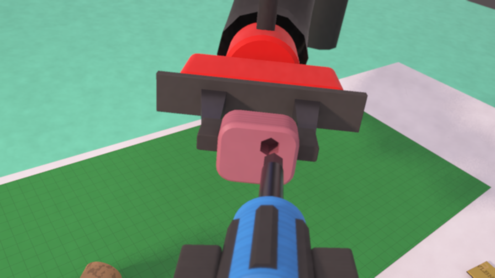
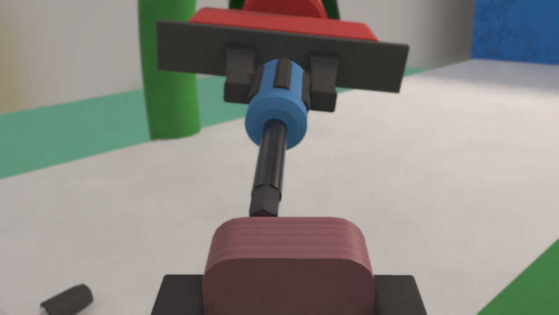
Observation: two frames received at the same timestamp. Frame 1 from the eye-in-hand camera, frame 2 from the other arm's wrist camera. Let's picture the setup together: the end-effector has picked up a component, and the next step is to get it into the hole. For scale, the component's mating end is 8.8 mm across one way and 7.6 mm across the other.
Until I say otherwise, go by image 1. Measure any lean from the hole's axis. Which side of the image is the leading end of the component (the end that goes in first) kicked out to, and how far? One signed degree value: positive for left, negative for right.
-2°
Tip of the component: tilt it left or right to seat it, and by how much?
Left by 2°
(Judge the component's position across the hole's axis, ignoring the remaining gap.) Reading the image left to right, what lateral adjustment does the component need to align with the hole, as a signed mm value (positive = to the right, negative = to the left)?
-1.3 mm
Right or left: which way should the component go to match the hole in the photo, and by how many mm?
Left, 1.3 mm
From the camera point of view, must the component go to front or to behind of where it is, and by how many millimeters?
To front, 0.8 mm
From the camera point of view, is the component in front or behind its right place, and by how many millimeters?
Behind, 0.8 mm
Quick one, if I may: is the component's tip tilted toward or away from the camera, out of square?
Away
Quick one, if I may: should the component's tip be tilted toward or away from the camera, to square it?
Toward
